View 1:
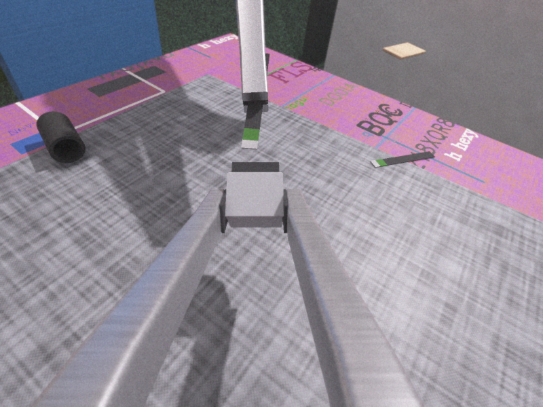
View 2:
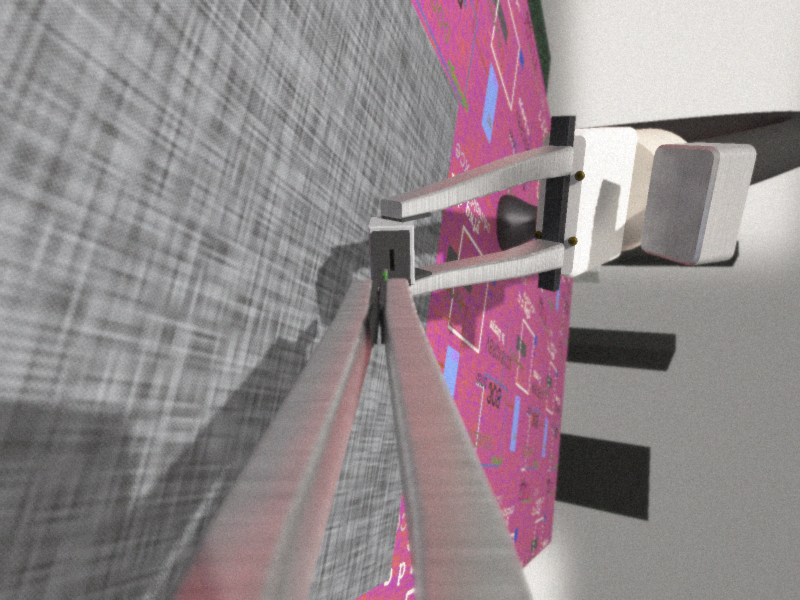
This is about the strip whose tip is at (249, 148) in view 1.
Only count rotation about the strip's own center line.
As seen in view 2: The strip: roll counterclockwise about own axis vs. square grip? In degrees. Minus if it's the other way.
0
